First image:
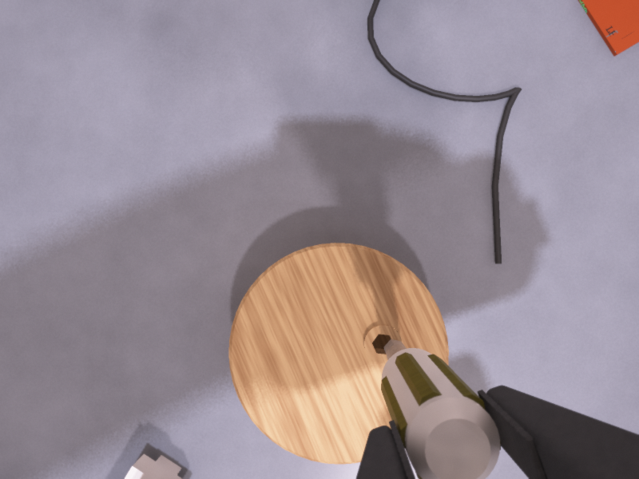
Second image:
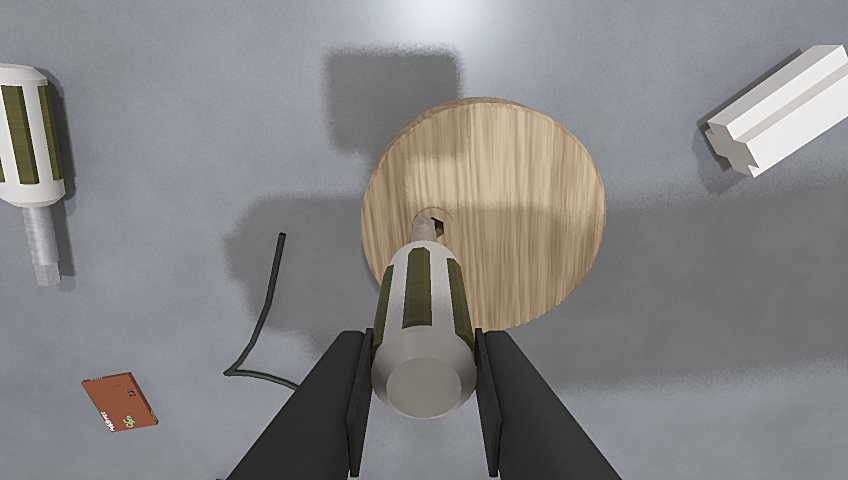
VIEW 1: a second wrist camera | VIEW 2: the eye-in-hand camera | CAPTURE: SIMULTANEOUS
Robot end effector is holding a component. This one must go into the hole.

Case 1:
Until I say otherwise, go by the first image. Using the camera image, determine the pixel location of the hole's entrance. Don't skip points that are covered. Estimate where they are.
(383, 344)

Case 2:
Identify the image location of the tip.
(394, 348)

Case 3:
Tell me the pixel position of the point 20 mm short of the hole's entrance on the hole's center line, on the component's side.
(389, 356)

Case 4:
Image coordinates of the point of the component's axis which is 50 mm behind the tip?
(421, 393)

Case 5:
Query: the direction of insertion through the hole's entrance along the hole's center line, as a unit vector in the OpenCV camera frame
[0.04, 0.03, 1.00]

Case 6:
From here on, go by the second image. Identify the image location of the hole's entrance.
(433, 228)

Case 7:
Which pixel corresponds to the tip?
(423, 225)

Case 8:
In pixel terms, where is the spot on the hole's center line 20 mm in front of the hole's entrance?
(434, 251)

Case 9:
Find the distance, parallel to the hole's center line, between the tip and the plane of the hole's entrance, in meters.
0.0031 m

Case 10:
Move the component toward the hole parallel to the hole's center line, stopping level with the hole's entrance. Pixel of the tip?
(423, 222)

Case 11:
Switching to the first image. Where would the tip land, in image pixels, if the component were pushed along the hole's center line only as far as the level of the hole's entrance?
(392, 347)

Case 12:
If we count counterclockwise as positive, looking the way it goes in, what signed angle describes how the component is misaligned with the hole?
-5°

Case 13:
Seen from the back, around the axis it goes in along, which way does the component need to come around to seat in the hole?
Counterclockwise

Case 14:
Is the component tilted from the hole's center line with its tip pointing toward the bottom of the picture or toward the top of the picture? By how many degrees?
Up, 1°

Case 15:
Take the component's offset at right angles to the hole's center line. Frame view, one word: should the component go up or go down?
up

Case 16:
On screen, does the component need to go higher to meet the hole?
Yes

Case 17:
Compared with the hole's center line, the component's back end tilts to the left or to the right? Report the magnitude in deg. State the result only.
Right, 1°

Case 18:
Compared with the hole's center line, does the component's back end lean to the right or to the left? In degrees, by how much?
Right, 1°
